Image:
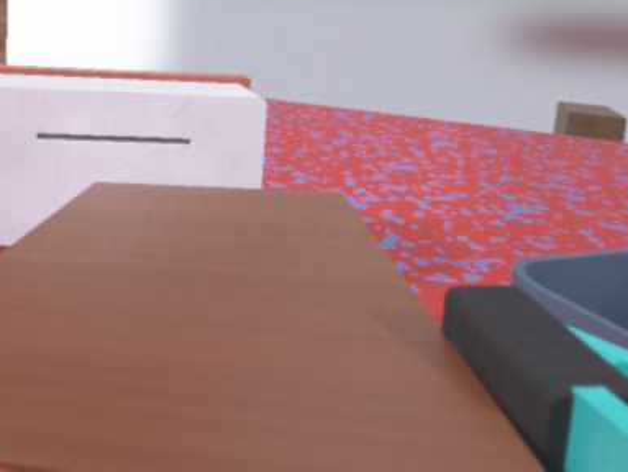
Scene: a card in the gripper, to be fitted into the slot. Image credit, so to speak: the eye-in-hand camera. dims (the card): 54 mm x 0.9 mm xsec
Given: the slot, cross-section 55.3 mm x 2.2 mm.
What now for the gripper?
Tilt the card's rear end 13° right and 5° down in the image, pivoting on its tip. Turn it 3° clockwise, as seen from its rear end. Move the card 24.0 mm left and 6.1 mm down in the image. Then push it straight in.
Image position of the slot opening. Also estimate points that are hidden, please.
(114,139)
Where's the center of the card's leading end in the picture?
(214,188)
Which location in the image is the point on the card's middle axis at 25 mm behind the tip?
(204,220)
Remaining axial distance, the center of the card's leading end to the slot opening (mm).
Can't tell exactly from nearly end-on: about 62 to 83 mm. A side view would settle it.
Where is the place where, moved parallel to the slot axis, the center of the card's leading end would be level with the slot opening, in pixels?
(180,122)
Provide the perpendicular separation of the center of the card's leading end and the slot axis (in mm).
24.7
